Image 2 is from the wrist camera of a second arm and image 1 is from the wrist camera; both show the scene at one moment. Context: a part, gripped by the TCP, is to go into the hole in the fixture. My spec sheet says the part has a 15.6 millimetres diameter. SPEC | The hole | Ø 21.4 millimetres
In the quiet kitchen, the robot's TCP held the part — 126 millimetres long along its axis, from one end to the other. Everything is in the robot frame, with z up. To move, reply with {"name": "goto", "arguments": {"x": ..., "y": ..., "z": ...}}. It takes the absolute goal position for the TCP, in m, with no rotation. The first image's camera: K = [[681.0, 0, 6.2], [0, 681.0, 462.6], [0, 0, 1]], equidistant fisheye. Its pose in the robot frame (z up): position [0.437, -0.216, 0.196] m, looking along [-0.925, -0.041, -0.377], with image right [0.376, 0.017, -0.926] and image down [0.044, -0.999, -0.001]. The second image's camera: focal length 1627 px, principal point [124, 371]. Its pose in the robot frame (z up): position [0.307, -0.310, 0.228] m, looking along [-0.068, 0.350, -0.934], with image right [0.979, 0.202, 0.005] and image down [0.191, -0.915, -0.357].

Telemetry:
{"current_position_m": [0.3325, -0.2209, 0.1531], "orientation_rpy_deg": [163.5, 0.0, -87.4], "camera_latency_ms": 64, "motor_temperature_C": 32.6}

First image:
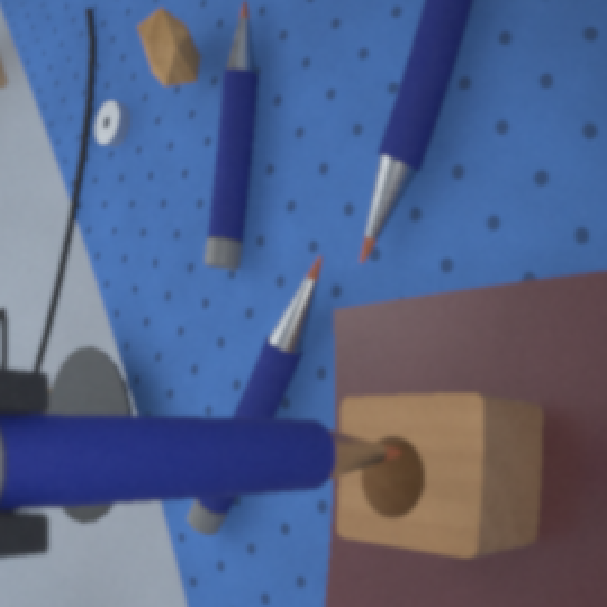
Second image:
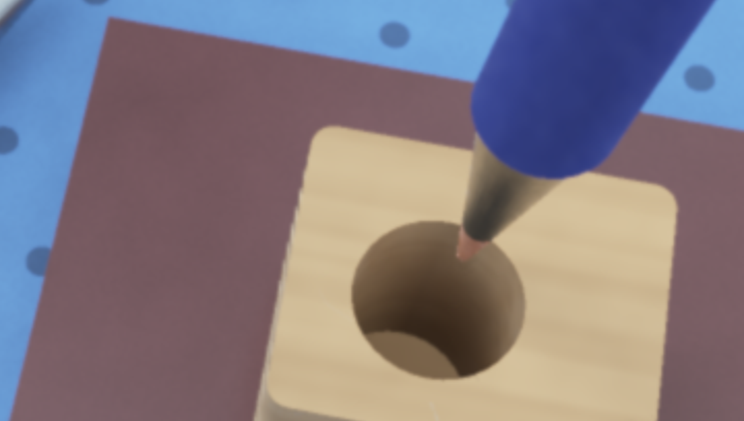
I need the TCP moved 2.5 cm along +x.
{"name": "goto", "arguments": {"x": 0.3575, "y": -0.2209, "z": 0.1531}}
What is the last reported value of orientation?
[163.5, 0.0, -87.4]
